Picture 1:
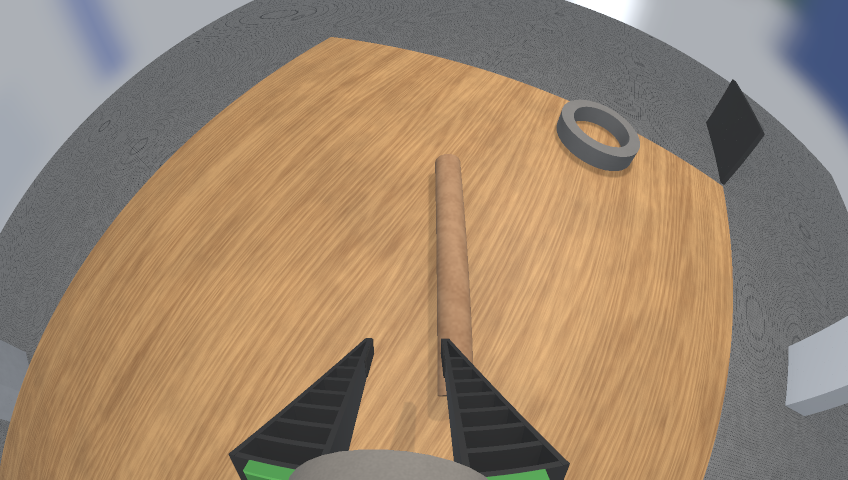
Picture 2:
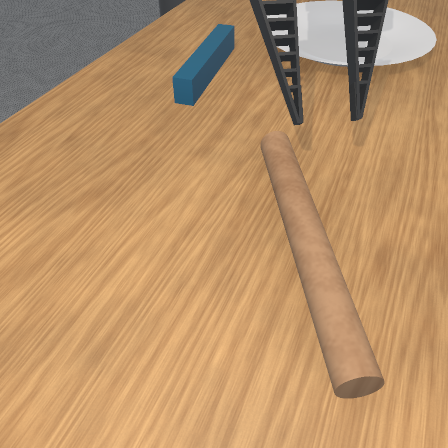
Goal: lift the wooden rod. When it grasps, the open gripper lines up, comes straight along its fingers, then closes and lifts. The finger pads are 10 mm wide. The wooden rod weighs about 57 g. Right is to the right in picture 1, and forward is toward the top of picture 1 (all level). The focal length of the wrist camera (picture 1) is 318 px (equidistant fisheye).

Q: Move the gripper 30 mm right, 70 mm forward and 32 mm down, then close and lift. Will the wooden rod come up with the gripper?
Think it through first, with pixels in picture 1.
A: Open fingertips: [424, 264] and [475, 263]
Their height above the table: 14 mm
Way in: clear.
The fingers overlap it by 17 mm from their tips.
Width at the pads: 23 mm
Once gripped, the pads press on it head-on.
Weight: about 57 g
Center of mass: [452, 258]
The pads can hold that.
Answer: Yes.

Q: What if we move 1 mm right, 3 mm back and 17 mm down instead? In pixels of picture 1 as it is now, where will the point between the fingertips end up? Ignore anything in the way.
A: [410, 356]

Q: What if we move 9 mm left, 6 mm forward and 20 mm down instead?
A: [394, 344]
